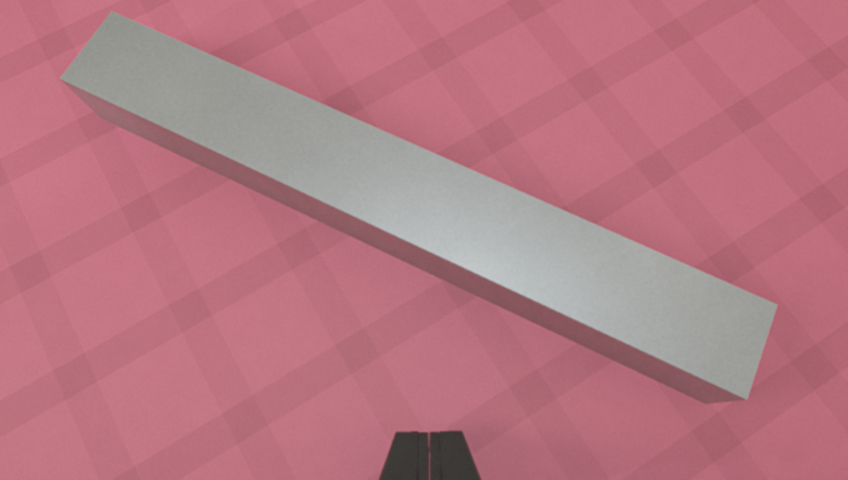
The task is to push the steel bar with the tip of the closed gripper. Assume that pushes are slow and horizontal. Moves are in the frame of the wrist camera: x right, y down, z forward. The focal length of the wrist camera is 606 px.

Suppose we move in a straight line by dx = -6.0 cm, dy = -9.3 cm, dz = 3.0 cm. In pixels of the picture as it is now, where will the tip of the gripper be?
(206, 88)

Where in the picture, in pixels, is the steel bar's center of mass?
(396, 199)

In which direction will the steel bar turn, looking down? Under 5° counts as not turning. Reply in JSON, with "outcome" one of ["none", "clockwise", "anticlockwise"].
{"outcome": "clockwise"}
